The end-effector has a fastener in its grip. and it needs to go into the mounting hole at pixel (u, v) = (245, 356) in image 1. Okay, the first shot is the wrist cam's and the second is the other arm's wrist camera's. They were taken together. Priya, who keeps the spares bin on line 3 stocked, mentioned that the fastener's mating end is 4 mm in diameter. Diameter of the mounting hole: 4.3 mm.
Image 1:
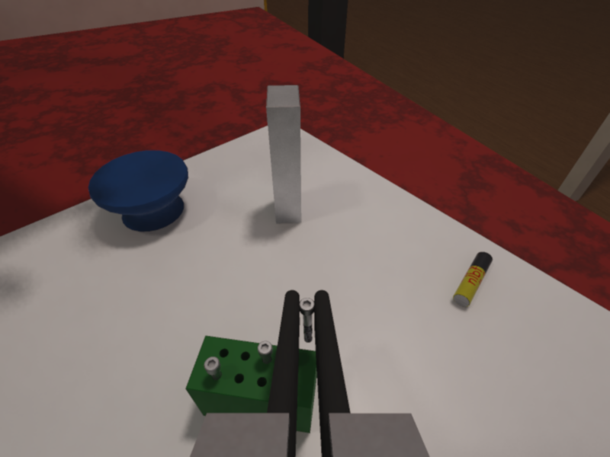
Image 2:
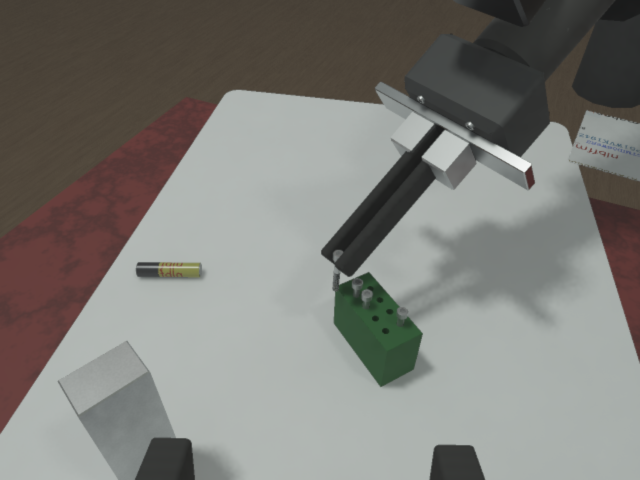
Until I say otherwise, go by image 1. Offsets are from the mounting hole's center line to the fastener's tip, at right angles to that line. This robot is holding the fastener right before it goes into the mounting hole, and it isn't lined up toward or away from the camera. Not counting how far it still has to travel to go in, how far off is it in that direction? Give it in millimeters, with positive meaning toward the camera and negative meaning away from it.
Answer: -1 mm
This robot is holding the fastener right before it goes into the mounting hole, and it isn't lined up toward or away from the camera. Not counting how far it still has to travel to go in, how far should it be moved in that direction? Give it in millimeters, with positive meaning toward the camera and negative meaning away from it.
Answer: +1 mm
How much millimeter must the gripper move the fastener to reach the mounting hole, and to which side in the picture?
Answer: 29 mm to the left
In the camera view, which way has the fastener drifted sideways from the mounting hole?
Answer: To the right
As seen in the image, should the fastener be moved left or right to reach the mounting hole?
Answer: Left
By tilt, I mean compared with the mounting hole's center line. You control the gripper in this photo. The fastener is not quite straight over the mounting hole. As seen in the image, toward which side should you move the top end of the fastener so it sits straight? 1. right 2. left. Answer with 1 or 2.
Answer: 1
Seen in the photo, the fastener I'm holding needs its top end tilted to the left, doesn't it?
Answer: No
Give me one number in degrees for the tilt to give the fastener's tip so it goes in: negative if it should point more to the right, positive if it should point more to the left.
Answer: +1.6°
